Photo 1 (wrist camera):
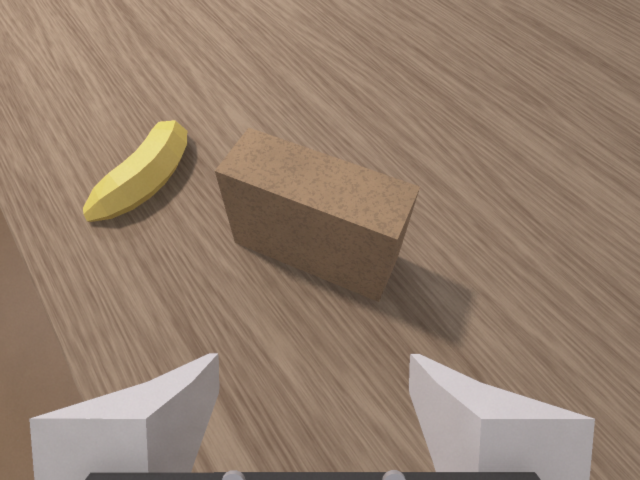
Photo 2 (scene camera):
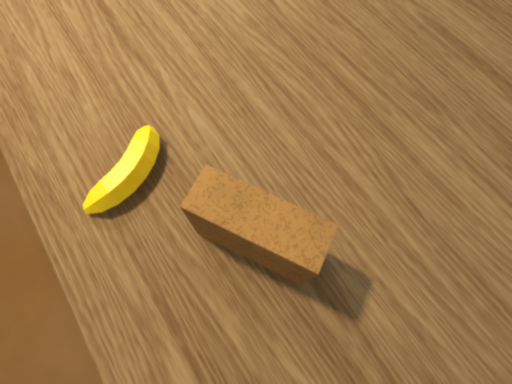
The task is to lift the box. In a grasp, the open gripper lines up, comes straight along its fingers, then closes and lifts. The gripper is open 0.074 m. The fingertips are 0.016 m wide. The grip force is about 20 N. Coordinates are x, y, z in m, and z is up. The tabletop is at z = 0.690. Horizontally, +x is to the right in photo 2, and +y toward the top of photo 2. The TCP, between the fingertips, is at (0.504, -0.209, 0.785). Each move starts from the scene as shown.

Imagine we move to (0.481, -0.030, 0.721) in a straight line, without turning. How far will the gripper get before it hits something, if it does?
About 0.081 m

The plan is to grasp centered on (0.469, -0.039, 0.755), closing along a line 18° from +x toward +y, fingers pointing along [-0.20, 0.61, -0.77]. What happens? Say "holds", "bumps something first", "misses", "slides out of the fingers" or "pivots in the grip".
slides out of the fingers

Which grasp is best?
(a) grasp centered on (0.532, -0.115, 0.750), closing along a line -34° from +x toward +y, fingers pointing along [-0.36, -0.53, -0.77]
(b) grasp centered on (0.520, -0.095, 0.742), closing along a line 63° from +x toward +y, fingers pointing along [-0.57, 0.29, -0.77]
(b)

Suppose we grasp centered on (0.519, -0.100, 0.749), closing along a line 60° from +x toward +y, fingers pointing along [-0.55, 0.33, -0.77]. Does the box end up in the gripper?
Yes.

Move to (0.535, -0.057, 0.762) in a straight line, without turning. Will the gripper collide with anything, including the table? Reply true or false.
true

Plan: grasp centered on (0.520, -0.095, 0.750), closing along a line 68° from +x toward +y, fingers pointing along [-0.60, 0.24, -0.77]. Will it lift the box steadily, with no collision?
Yes.
